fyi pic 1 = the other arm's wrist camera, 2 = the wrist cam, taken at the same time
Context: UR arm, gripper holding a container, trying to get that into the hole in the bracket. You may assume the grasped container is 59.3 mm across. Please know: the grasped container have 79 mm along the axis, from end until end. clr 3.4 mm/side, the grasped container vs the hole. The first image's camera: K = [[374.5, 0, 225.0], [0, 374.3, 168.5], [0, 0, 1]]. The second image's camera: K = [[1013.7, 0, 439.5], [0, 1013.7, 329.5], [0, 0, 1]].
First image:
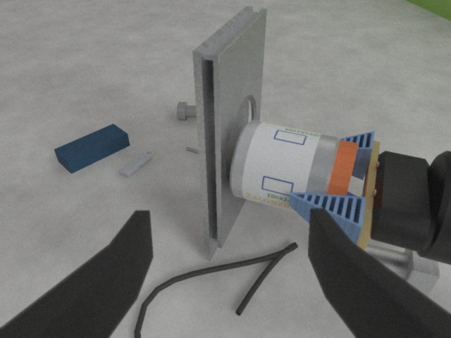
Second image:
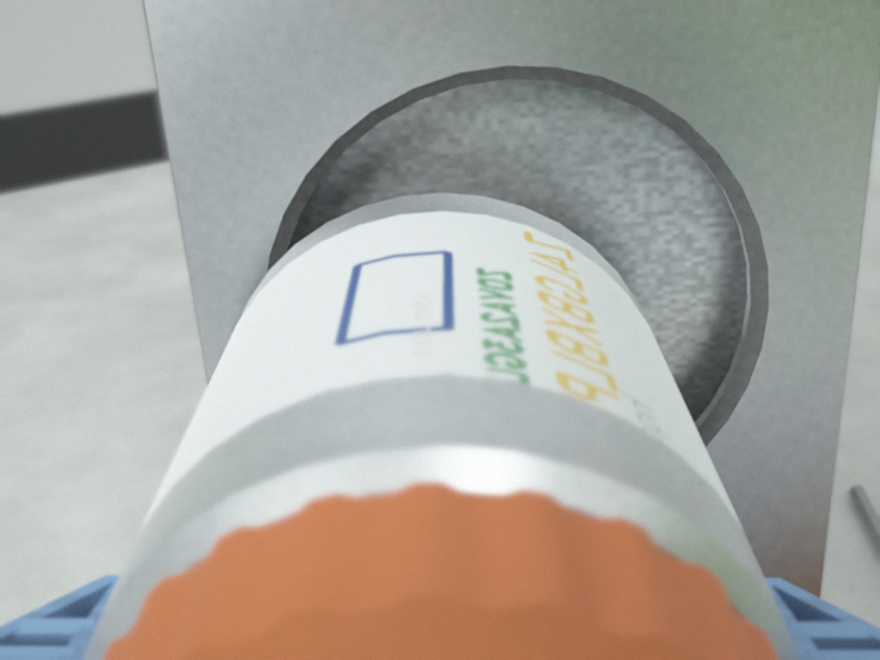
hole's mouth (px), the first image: (242, 140)
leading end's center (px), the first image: (242, 157)
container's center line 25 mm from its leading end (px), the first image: (274, 165)
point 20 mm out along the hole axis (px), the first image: (267, 145)
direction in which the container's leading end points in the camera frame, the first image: [-0.93, -0.23, 0.29]
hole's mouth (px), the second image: (515, 321)
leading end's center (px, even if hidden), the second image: (442, 394)
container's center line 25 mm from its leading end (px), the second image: (442, 493)
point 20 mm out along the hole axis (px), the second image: (526, 387)
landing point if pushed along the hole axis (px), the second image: (442, 380)
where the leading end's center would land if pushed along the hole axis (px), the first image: (237, 156)
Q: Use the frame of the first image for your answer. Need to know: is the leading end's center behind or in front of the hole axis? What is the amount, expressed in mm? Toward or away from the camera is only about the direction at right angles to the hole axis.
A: 3.2 mm in front
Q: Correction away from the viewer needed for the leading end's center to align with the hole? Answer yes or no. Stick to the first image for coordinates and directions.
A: yes
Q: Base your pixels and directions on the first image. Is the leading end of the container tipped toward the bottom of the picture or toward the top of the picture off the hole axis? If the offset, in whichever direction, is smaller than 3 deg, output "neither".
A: neither
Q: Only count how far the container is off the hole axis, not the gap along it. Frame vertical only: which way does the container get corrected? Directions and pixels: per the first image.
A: Toward the top
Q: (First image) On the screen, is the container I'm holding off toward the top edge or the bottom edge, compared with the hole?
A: bottom
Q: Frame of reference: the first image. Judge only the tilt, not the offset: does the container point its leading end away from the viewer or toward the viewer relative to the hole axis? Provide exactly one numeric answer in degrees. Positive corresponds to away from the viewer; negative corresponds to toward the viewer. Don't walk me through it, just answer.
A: 0
